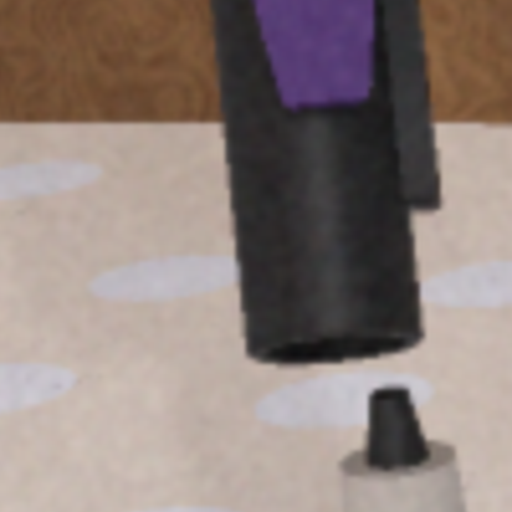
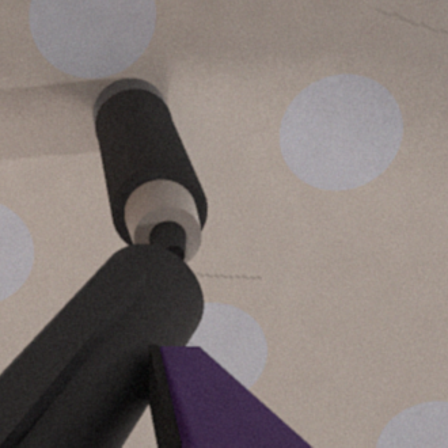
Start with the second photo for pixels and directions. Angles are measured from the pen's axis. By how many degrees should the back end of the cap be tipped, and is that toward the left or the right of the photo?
25°, toward the right.
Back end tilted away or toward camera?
toward
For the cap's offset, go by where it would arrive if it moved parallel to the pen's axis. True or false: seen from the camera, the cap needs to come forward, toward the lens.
True
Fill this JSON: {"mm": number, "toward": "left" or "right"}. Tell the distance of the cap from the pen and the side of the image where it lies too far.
{"mm": 3.8, "toward": "left"}
